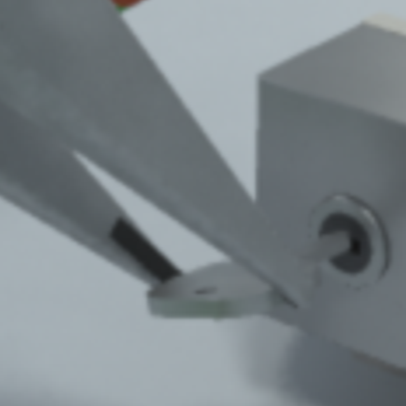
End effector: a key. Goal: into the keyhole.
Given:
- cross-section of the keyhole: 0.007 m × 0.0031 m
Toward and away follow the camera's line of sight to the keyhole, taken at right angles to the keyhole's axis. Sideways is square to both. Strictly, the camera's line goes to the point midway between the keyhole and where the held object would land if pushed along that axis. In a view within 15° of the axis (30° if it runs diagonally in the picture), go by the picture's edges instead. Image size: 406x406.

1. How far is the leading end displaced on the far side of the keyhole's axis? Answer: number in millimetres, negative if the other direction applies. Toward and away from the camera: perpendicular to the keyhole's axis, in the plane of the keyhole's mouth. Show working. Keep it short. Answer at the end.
Leading end at x=344, y=237, keyhole at x=345, y=243
Gap along the axis ≈ 0.3 mm
Pushed straight in, it lands at x=345, y=237
Its miss has a component of 3.3 px towards the camera
Scale that way ≈ 3.88 px/mm
Offset = 3.3 / 3.88 = 0.9 mm
So: -0.9
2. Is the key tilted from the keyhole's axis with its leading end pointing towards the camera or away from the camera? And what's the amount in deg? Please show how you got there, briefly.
If it were straight, the key would be seen about 44° from end-on
It's seen about 39° from end-on
Its tail end leans 44 - 39 = 5° towards the camera, so its leading end points away from the camera
So: 5° away
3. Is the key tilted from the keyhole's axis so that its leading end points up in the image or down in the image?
Down
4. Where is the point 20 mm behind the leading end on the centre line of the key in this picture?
x=281, y=266
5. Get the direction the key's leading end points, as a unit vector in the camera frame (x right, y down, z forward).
[0.55, -0.20, 0.81]
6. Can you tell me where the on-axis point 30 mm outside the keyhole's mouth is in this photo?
x=244, y=301
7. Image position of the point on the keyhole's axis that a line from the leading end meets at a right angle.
x=344, y=243
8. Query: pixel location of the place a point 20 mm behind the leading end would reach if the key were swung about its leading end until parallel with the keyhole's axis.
x=278, y=276
